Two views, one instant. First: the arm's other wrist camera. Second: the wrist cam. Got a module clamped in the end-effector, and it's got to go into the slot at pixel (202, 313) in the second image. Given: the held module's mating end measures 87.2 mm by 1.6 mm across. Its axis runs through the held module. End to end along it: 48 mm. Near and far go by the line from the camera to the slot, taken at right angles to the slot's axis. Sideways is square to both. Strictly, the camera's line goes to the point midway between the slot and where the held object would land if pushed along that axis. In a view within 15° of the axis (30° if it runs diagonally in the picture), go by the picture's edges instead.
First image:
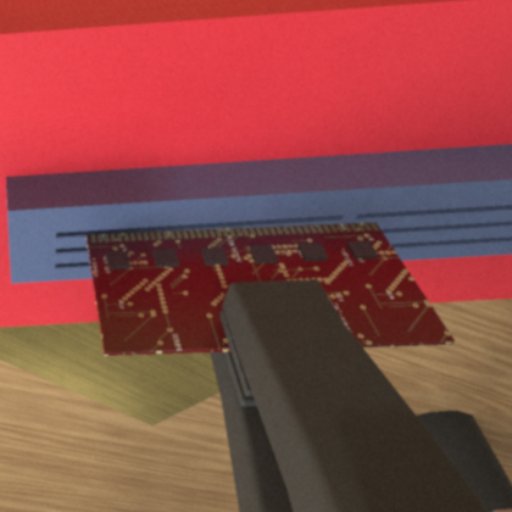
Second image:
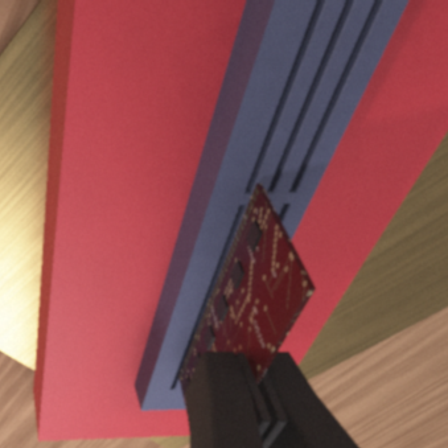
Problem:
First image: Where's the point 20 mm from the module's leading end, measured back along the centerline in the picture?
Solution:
x=246, y=273
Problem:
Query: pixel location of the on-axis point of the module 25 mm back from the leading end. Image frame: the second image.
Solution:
x=227, y=346
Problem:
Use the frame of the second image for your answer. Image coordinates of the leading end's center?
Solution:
x=212, y=297
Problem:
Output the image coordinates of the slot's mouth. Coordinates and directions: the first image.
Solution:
x=199, y=227
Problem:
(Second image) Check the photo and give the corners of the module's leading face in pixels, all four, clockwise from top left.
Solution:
x=253, y=189, x=258, y=189, x=183, y=372, x=179, y=372
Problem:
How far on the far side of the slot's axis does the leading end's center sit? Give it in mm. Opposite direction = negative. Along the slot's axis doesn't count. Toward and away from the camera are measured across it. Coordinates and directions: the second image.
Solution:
-6.9
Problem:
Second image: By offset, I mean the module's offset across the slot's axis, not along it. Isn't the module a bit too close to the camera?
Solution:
Yes
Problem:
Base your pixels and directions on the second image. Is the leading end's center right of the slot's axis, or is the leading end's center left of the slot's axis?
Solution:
right
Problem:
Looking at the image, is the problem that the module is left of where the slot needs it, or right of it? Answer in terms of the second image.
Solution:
It's right of it.
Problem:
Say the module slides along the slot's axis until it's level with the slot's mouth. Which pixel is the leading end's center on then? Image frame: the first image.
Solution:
x=227, y=227
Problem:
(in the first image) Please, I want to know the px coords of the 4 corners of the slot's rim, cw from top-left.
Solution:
x=63, y=233, x=339, y=216, x=336, y=221, x=62, y=237
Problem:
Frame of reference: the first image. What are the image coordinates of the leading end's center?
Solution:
x=228, y=230
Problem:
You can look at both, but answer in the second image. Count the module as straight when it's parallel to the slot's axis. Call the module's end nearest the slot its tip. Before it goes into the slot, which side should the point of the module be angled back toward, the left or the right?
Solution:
It should be angled back toward the left.
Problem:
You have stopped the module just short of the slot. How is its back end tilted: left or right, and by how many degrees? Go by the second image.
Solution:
Left, 5°
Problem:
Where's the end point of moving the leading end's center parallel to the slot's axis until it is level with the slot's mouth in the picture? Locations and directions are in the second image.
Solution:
x=211, y=294
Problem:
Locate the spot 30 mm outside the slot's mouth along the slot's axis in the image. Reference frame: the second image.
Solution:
x=227, y=371
